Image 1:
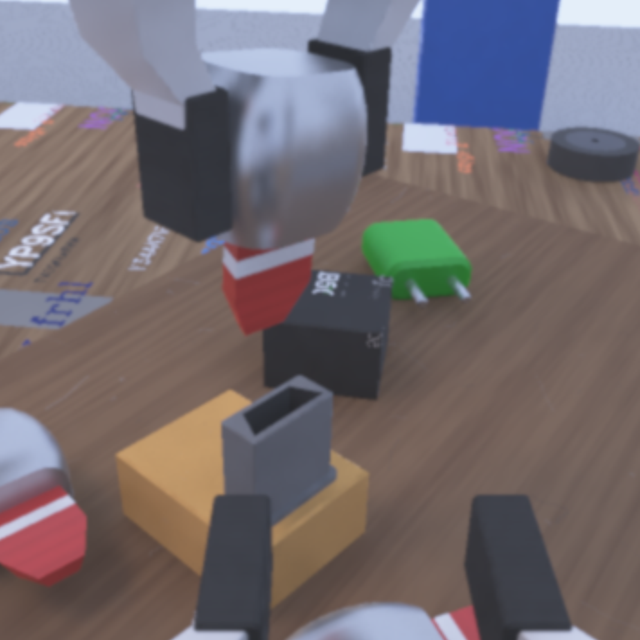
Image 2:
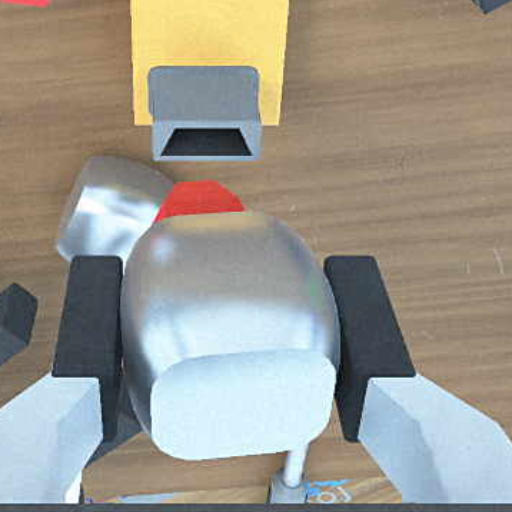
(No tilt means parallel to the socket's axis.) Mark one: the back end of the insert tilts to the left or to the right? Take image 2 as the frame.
right

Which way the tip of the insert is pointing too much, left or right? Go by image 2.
It points too much to the left.

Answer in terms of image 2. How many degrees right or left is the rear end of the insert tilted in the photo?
6° right.

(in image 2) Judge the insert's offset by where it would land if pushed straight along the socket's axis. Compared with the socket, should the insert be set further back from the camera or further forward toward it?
Further back

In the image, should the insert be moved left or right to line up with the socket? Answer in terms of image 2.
Right
